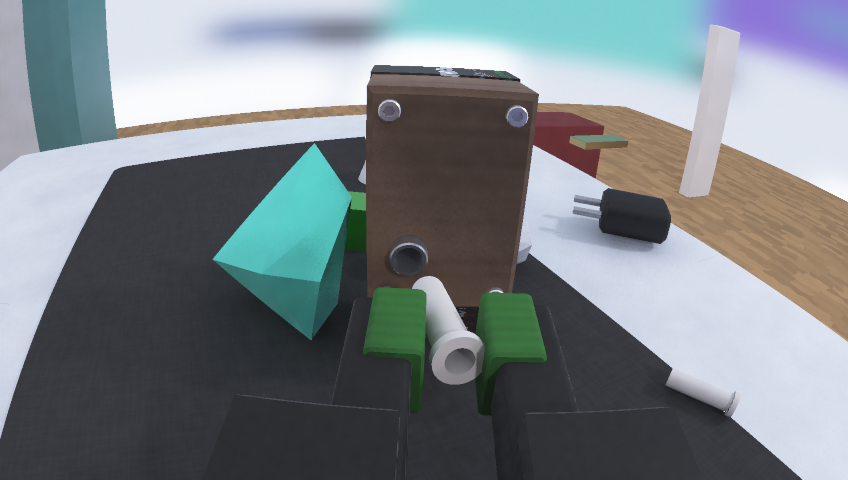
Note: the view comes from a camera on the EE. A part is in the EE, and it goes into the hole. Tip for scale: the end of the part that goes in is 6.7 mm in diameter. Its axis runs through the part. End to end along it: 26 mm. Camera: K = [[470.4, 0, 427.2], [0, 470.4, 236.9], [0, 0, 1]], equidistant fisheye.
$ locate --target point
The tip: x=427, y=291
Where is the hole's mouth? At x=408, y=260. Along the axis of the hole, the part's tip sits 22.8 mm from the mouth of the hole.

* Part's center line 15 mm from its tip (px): x=444, y=327
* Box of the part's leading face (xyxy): [411, 276, 443, 305]
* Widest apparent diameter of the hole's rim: 29 px
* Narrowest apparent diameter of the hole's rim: 25 px
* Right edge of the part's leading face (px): x=443, y=289
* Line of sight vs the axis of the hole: 30°
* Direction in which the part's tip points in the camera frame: [-0.19, -0.32, 0.93]
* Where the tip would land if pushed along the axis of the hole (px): x=423, y=240
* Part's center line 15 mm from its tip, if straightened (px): x=431, y=337

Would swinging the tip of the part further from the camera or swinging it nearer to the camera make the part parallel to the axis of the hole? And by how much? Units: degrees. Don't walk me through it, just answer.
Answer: 7° nearer

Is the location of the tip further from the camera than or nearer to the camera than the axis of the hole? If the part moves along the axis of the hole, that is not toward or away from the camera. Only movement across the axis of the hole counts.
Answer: Nearer

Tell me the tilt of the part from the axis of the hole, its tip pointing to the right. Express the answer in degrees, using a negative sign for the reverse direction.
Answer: -9

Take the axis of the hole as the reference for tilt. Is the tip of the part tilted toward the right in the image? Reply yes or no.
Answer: no
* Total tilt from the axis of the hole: 11°
